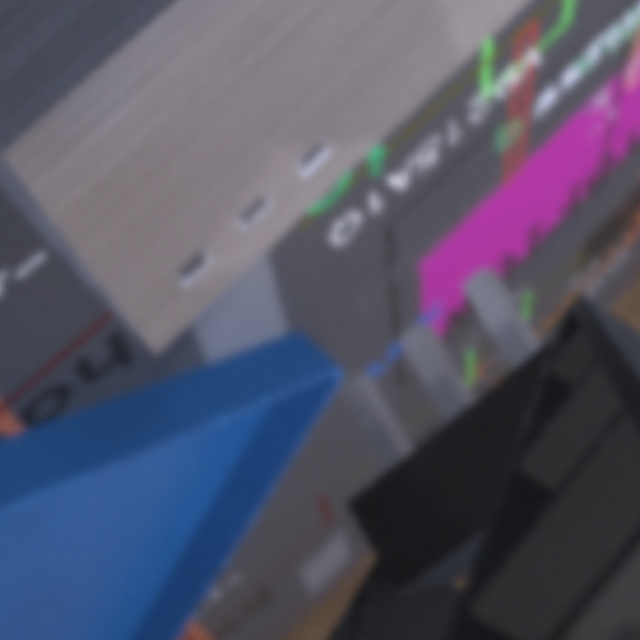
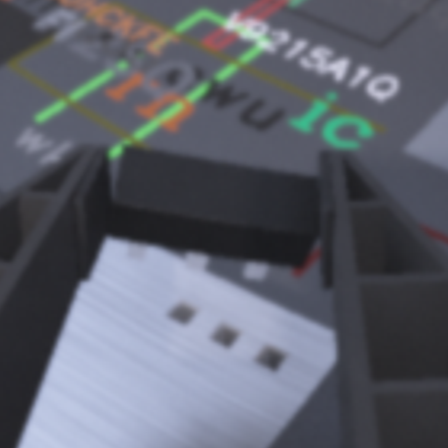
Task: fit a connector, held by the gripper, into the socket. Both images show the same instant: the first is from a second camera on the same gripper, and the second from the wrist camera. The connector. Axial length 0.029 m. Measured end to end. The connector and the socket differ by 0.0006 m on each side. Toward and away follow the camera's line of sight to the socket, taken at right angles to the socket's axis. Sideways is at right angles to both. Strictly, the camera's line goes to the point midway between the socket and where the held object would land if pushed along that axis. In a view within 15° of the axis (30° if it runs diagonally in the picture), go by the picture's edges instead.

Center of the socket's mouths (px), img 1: (255, 211)
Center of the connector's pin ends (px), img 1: (414, 332)
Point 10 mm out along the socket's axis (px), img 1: (304, 256)
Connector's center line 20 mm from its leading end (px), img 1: (490, 457)
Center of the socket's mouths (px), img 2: (226, 335)
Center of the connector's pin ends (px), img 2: (195, 262)
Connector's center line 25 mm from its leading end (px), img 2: (216, 200)
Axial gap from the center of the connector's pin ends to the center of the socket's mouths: 30.8 mm
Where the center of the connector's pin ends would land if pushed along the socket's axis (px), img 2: (204, 349)
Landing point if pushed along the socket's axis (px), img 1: (255, 187)

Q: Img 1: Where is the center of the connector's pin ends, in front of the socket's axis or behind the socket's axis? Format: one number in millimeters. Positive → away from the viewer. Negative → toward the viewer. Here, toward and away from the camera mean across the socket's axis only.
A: -5.9

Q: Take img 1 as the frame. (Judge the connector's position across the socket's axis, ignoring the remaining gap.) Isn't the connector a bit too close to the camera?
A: Yes

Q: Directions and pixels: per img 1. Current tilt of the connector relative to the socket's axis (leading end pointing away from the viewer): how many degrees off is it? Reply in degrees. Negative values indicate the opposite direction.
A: +7

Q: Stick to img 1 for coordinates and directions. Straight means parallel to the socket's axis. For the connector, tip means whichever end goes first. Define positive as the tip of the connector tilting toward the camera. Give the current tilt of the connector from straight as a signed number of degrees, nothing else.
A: -7

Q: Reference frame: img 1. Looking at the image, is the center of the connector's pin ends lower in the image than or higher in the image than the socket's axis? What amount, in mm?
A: Higher, 2.4 mm

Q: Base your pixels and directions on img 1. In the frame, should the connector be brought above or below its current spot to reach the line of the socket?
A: Below

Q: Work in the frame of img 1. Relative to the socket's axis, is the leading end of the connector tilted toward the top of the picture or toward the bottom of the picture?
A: Up

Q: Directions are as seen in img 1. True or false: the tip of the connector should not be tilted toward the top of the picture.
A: True

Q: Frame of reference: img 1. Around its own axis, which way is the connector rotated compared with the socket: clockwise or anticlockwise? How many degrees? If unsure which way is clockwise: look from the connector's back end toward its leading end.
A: Anticlockwise, 32°
